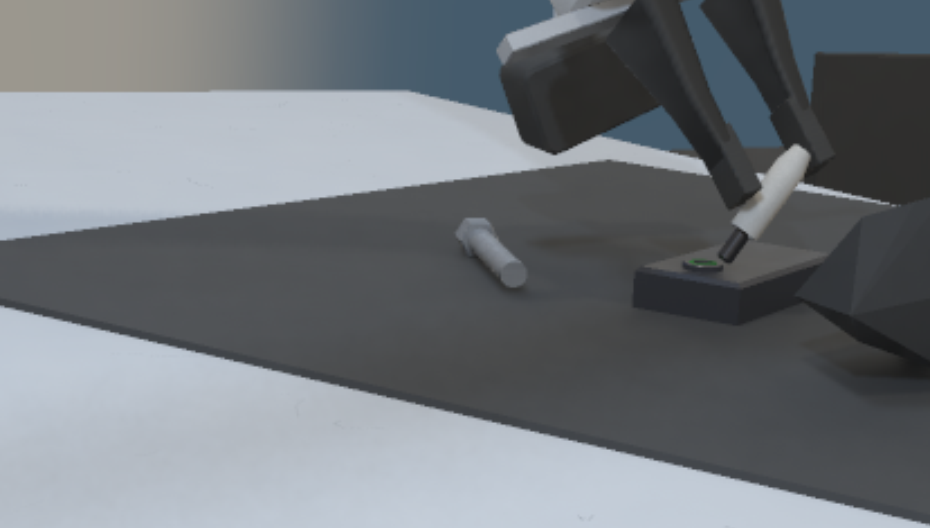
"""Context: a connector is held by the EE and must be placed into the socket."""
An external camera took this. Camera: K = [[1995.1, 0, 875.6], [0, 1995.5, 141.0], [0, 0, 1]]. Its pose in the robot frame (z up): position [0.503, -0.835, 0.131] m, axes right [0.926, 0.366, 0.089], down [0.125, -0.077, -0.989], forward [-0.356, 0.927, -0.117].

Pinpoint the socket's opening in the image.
x=703, y=262
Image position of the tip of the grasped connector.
x=722, y=260
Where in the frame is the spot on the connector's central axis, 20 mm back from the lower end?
x=760, y=209
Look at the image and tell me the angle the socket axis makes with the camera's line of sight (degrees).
79 degrees
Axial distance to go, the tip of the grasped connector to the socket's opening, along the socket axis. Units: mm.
1 mm
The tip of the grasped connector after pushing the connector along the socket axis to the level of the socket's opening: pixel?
x=722, y=264
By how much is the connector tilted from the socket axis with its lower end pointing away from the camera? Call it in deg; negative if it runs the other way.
-15
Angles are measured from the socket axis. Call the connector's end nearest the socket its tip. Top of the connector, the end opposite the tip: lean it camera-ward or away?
Camera-ward
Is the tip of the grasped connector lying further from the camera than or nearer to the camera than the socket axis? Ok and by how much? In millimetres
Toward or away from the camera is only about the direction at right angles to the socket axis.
Can't tell exactly from this view: probably between 3 mm nearer and 13 mm further. A closer look or another angle would help.
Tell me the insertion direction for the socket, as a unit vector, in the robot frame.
[0.00, 0.00, -1.00]
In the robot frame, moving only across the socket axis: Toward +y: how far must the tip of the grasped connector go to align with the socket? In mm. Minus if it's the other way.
-2
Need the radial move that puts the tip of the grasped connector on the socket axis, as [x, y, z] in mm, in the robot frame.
[-5.8, -2.1, 0.0]
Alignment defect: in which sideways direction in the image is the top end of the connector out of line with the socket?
Right
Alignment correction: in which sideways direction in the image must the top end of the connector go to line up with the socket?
Left
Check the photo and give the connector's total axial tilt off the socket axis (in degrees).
34 degrees
